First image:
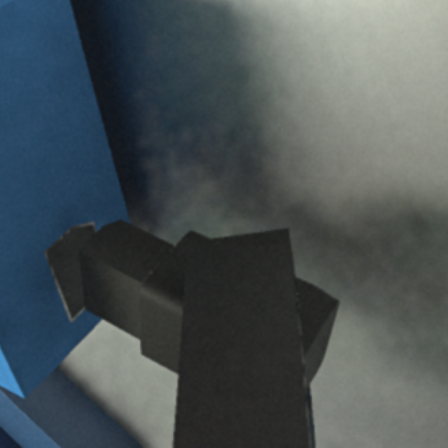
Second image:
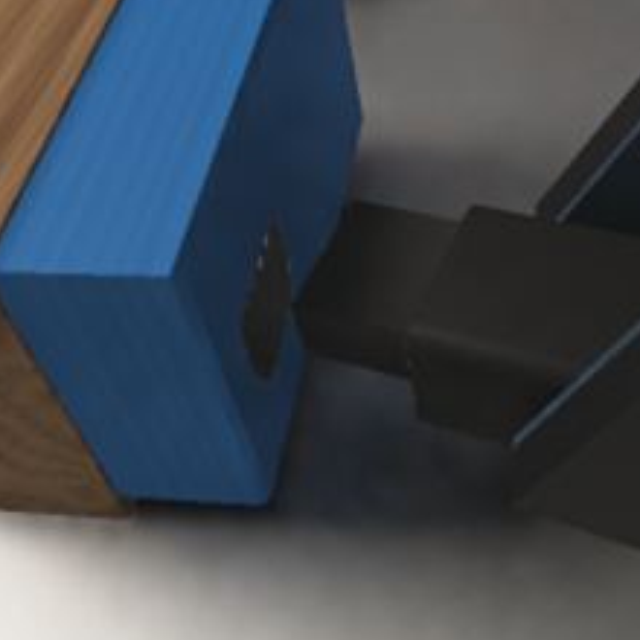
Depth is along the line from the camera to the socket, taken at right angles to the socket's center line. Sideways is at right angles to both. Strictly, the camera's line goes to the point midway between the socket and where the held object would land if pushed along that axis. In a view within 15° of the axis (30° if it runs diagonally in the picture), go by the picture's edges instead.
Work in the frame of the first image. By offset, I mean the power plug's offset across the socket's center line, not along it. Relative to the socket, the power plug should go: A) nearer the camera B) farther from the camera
B
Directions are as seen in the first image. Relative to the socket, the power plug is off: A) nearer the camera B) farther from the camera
A
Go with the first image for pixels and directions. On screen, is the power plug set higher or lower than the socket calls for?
higher
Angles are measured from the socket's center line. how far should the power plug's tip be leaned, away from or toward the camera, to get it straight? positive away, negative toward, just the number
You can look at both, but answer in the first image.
+12°
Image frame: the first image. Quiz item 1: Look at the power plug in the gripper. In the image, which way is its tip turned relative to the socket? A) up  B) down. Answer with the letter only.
A
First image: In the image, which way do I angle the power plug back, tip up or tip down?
Tip down
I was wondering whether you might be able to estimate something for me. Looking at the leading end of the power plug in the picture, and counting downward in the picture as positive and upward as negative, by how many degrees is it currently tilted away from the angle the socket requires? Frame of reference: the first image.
-9°
